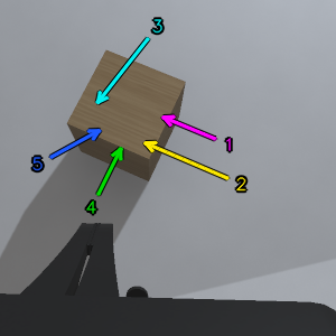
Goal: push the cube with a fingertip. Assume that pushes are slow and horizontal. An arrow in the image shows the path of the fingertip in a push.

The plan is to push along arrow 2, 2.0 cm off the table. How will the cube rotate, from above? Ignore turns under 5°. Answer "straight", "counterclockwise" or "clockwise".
clockwise
